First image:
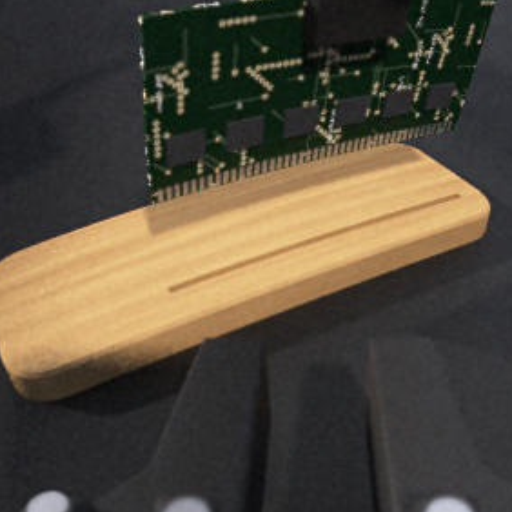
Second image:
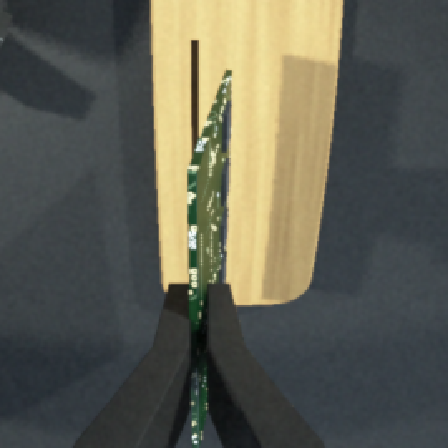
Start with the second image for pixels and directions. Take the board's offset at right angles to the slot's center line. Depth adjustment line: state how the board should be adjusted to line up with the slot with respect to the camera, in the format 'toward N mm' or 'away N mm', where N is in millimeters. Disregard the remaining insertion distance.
toward 1 mm
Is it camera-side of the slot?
No.
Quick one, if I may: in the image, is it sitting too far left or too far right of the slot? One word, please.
right
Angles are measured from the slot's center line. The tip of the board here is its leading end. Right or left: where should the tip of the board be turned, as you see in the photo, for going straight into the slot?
left
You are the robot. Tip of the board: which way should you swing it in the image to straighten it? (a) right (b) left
b
